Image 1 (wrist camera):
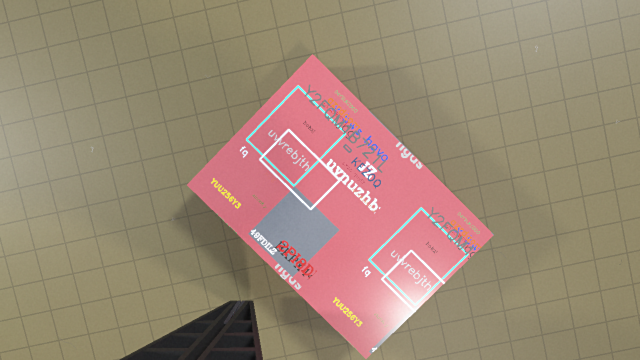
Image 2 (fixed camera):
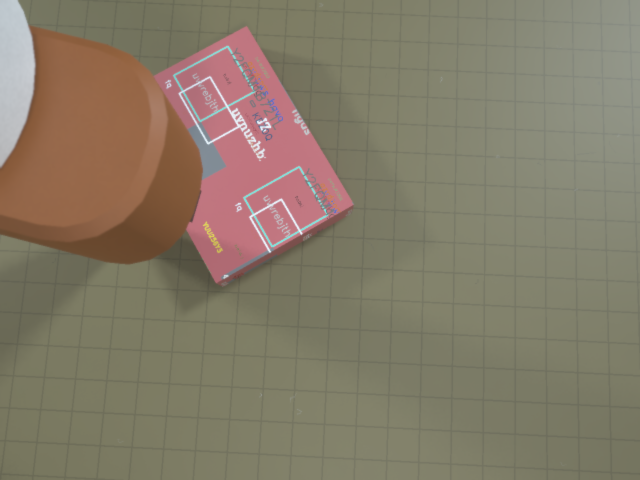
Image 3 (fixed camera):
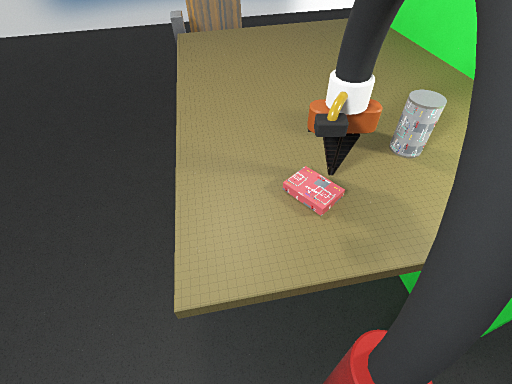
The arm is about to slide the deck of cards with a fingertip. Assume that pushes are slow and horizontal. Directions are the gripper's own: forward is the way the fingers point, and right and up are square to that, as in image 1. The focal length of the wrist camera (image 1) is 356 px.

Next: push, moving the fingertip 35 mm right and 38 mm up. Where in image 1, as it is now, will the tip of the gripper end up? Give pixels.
(327, 218)

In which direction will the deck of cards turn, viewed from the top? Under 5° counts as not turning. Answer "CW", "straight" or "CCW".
straight
